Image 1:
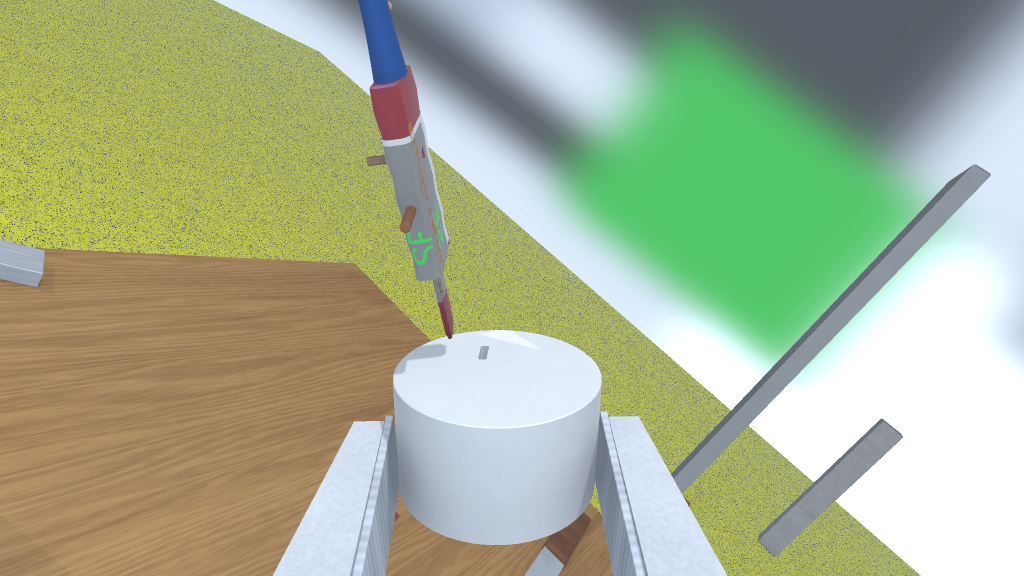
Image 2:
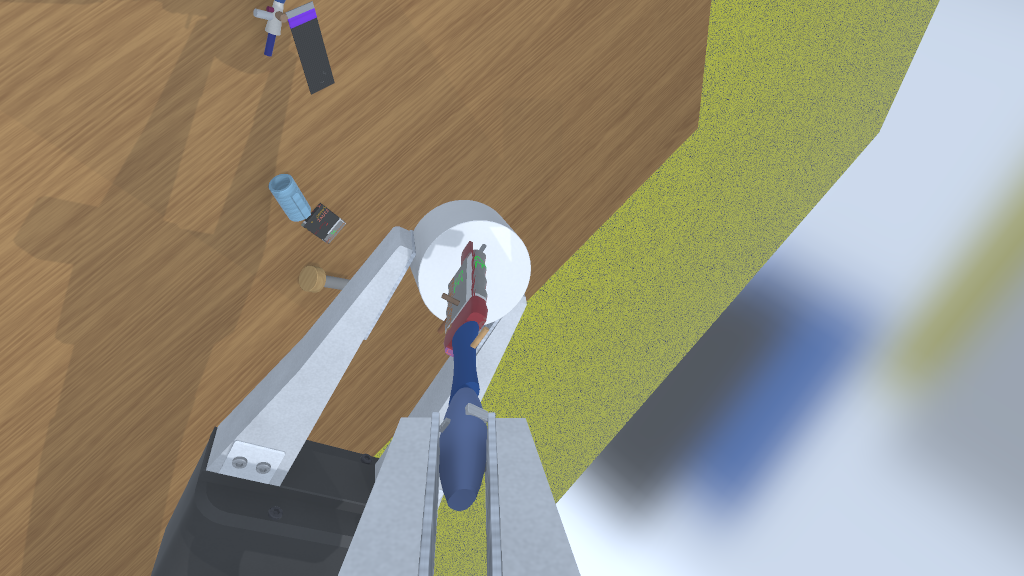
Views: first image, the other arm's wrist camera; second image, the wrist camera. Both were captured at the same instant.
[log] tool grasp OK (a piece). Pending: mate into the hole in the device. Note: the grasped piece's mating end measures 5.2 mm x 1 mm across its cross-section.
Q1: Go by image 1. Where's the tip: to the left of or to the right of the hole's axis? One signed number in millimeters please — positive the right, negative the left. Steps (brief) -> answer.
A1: Tip at [451, 332], hole at [483, 352]
Gap along the axis ≈ 3.3 mm
Pushed straight in, it lands at [451, 350]
Its miss has a component of 32.1 px to the left
Scale that way ≈ 5.63 px/mm
Offset = 32.1 / 5.63 = 5.7 mm
Answer: -5.7
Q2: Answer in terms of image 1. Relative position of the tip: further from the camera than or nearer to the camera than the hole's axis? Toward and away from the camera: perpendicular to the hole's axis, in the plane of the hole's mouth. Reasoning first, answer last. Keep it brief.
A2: Image 1: tip at [451, 332], hole at [483, 352]
Image 2: tip at [467, 246], hole at [480, 252]
Let g be the gap along the axis, d the offset away from image 1's camera, and s the offset to the right in image 1
s ≈ -5.7 mm
In image 1 it looks 3.5 mm out along the axis: 0.9 g + 0.43 d + 0.01 s = 3.5
In image 2 it looks -2.0 mm across the axis (right is positive): 0.84 d + 0.54 s = -2.0
Solving: g = 3.3 mm, d = 1.3 mm
Answer: Further
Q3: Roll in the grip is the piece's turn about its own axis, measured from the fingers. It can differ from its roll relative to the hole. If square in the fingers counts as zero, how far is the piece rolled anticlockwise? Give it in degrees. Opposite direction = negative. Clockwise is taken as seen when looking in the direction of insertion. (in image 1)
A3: -30
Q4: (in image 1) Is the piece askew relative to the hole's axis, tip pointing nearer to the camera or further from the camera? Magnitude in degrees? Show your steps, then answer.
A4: If it were straight, the piece would be seen about 66° from end-on
It's seen about 56° from end-on
Its rear end leans 66 - 56 = 10° nearer to the camera, so its tip points further from the camera
Answer: Further, 10°
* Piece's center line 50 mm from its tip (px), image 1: [381, 35]
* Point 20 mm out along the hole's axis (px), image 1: [483, 243]
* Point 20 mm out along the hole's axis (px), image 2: [498, 279]
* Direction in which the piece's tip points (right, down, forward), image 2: [-0.05, -0.51, 0.86]
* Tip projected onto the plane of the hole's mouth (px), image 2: [464, 241]
